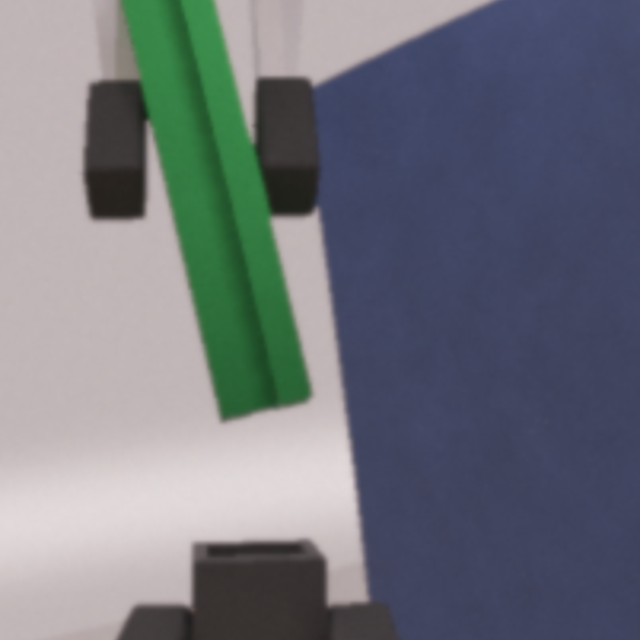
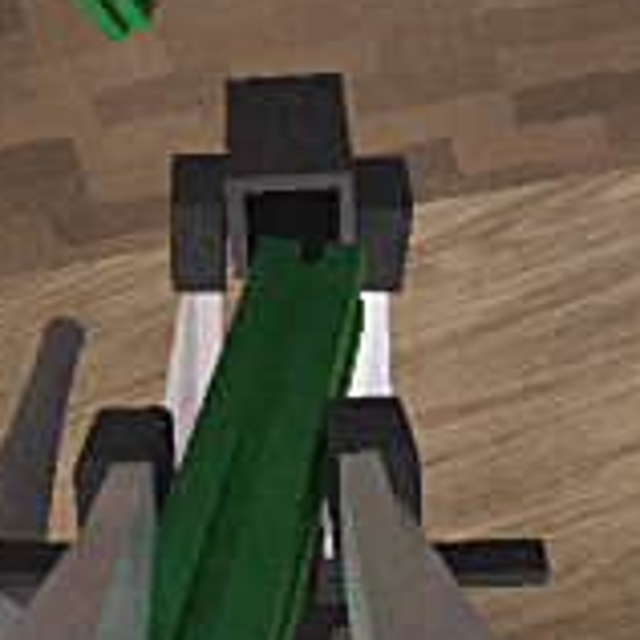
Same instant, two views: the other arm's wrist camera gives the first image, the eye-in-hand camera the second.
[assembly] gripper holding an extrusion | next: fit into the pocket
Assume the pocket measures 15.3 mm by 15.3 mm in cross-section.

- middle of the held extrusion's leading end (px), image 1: (265, 410)
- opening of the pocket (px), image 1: (255, 548)
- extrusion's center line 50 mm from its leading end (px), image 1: (196, 124)
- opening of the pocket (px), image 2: (292, 228)
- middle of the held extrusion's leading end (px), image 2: (313, 284)
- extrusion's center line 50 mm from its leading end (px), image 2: (245, 520)
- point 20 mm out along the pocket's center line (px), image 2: (297, 308)
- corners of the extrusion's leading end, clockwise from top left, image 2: (260, 237), (364, 244), (364, 329), (264, 321)
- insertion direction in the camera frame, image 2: [0.00, -0.64, 0.77]
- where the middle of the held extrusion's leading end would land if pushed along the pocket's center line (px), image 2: (306, 197)
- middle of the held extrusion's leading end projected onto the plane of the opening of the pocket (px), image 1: (268, 543)
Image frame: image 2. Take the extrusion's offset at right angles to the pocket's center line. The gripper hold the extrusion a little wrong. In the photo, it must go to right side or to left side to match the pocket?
Left side
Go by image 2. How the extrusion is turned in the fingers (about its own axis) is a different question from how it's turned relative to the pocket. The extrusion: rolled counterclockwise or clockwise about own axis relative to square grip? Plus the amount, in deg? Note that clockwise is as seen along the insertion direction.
clockwise, 0.6°
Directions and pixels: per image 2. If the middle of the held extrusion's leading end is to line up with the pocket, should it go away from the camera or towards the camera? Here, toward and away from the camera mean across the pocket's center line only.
away
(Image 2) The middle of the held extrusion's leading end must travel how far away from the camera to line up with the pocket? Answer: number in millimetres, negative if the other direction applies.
5.9
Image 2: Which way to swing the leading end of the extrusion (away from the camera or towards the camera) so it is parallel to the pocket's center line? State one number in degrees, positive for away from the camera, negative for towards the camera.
-5.7
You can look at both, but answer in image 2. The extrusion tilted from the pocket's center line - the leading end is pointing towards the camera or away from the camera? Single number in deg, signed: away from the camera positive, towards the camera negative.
5.7
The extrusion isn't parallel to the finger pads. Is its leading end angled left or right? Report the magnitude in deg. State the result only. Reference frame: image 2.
right, 11.9°
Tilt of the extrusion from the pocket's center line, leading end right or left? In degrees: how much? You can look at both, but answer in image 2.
right, 11.7°
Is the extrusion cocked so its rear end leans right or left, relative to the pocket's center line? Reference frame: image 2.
left
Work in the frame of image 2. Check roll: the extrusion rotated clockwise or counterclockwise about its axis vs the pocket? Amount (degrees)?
clockwise, 0.6°
